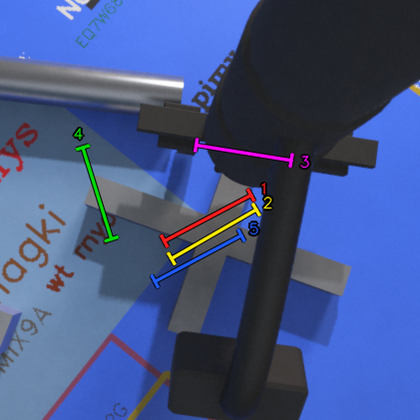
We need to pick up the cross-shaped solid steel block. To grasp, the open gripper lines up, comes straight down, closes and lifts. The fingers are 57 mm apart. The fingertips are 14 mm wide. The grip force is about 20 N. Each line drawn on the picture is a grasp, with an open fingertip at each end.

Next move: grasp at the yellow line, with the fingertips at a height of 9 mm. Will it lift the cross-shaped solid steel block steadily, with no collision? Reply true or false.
true
